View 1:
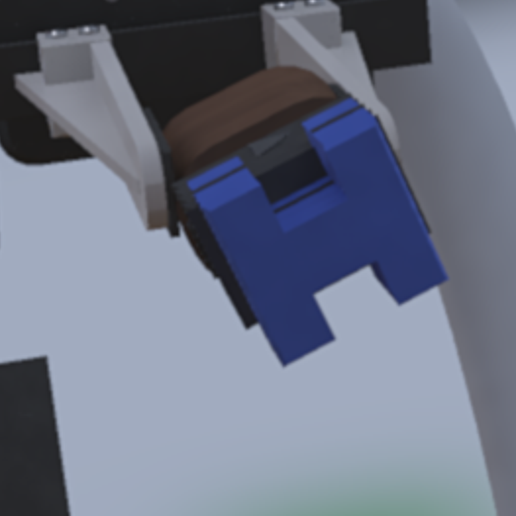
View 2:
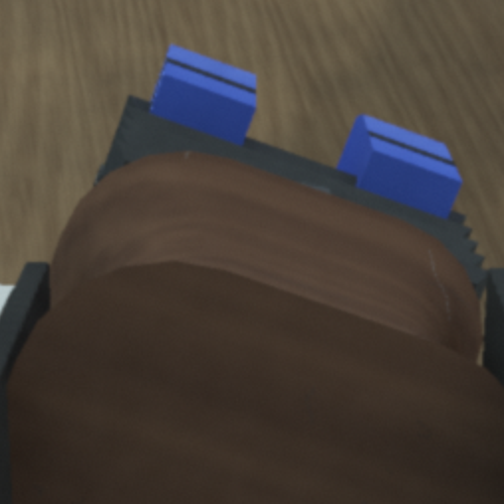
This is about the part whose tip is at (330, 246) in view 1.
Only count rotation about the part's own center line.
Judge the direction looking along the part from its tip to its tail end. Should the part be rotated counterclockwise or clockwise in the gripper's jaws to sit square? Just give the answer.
clockwise

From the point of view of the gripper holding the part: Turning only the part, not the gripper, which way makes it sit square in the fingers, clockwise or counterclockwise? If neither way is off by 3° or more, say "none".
counterclockwise

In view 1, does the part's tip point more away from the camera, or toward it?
toward

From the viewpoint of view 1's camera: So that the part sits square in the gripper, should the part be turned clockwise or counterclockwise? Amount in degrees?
clockwise, 20°
